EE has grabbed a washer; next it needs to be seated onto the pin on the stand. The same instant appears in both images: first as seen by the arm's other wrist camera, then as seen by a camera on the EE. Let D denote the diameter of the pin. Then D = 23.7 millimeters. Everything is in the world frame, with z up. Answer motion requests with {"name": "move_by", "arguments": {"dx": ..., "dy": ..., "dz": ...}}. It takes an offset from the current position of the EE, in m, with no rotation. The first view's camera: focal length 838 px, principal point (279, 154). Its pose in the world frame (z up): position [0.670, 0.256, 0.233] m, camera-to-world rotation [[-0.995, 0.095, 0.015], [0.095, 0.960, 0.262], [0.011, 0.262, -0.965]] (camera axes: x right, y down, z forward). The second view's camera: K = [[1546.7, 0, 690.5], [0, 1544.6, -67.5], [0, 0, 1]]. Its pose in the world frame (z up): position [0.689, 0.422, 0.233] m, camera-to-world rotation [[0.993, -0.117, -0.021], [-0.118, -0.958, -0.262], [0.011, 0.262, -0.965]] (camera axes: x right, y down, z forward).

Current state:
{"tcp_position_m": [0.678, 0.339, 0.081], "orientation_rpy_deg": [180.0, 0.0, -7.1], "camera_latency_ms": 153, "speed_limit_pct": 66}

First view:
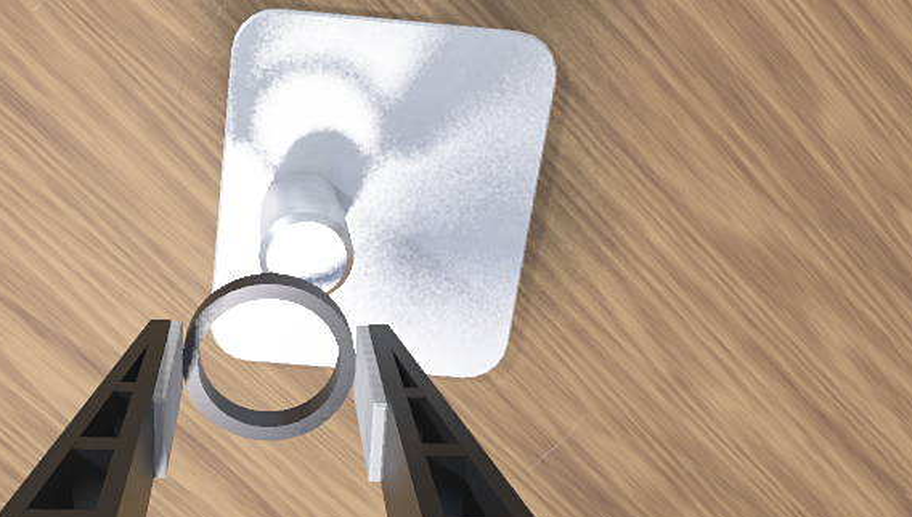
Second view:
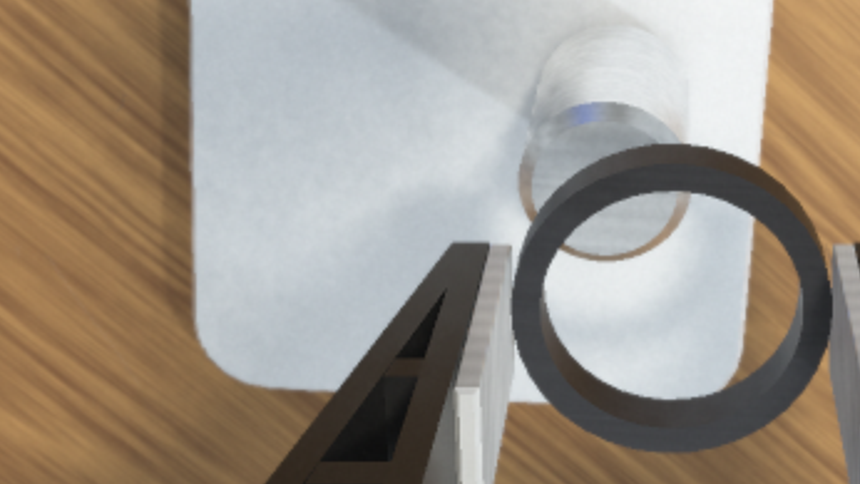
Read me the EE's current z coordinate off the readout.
0.081 m

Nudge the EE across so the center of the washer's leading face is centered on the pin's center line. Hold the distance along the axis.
{"name": "move_by", "arguments": {"dx": -0.010, "dy": -0.004, "dz": 0.000}}
